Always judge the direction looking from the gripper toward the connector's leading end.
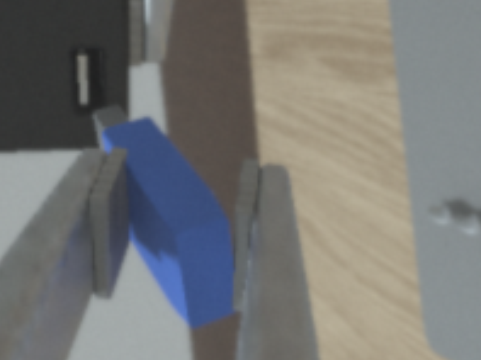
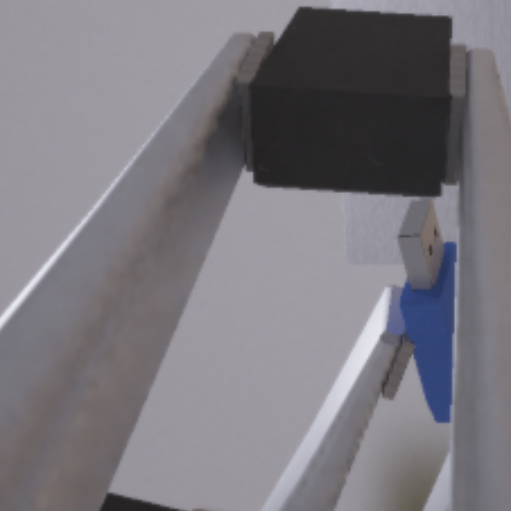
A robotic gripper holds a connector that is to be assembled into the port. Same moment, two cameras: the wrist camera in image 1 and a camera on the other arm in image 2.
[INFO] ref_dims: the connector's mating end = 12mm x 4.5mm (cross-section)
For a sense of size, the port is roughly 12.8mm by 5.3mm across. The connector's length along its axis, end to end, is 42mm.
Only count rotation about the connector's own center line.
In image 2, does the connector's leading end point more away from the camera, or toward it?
toward
